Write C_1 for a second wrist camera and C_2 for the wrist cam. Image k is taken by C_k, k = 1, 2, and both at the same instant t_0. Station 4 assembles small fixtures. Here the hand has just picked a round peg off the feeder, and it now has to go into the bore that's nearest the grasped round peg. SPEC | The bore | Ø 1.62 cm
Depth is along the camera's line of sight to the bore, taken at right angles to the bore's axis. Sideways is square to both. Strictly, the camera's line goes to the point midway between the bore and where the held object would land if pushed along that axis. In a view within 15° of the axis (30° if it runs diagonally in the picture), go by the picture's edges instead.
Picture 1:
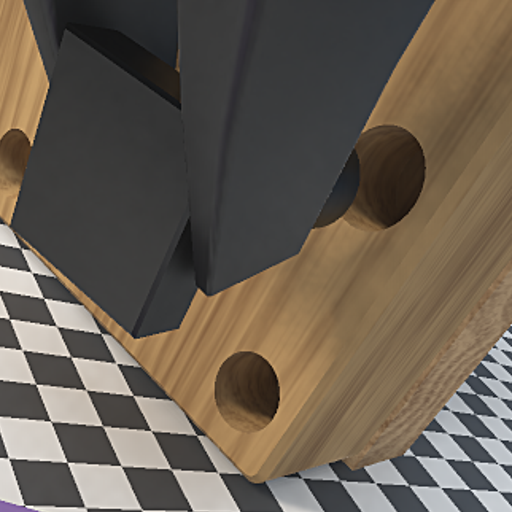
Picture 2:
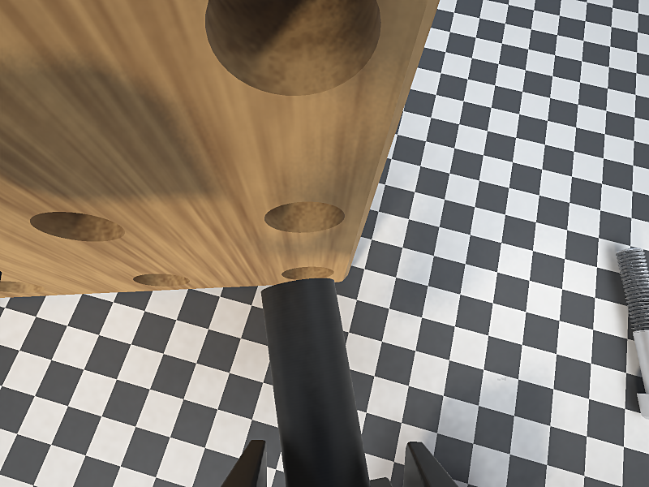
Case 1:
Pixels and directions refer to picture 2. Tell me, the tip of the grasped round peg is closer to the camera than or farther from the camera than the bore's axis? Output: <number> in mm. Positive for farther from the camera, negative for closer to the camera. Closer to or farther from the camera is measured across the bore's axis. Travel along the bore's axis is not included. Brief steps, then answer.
Picture 2: leading end at (297, 287), bore at (304, 218)
Picture 1: leading end at (315, 178), bore at (377, 179)
Let g be the gap along the axis, d the offset away from picture 2's camera, and s the offset to the right in picture 2
s ≈ -1.9 mm
In picture 2 it looks 13.4 mm out along the axis: 0.92 g + 0.38 d = 13.4
In picture 1 it looks 1.3 mm across the axis (down is positive): 0.93 d + 0.37 s = 1.3
Solving: g = 13.7 mm, d = 2.2 mm
Answer: 2.2

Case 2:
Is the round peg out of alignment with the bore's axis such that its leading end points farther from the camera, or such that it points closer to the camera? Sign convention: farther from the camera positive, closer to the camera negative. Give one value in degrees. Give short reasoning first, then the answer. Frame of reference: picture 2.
If it were straight, the round peg would be seen about 77° from end-on
It's seen about 80° from end-on
Its back end leans 80 - 77 = 3° farther from the camera, so its leading end points closer to the camera
Answer: -3

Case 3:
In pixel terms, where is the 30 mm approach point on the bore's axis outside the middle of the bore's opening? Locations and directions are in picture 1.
(267, 161)

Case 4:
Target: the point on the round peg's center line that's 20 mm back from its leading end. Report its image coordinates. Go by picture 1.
(242, 181)

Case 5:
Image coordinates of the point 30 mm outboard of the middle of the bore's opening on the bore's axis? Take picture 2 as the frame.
(311, 373)

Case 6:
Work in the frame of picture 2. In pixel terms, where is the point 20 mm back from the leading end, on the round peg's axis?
(314, 393)

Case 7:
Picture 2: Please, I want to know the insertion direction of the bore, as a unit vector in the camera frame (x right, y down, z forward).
[-0.05, -0.95, 0.30]

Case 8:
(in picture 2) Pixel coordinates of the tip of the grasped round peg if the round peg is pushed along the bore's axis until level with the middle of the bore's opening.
(295, 223)

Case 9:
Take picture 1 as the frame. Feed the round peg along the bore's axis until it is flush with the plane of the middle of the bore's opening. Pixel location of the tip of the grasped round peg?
(361, 185)
